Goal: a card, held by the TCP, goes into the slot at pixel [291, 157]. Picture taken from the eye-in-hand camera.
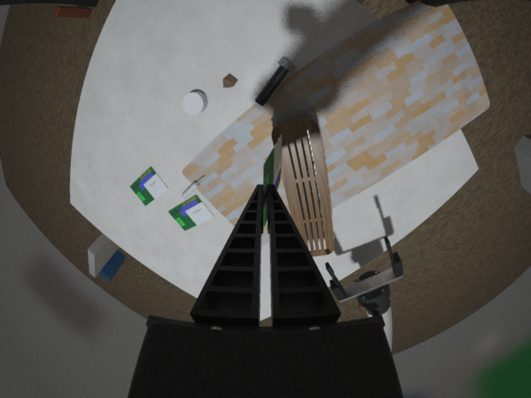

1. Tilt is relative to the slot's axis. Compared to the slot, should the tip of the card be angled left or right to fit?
Left.

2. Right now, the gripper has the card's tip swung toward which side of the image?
Right

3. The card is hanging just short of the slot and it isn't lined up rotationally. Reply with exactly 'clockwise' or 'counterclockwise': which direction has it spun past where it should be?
clockwise

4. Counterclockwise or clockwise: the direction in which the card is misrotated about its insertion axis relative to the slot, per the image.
clockwise

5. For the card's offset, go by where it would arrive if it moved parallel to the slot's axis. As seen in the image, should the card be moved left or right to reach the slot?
Right

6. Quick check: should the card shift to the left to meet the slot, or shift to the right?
It should shift to the right.

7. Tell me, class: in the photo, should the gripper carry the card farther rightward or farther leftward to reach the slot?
It should carry it farther rightward.
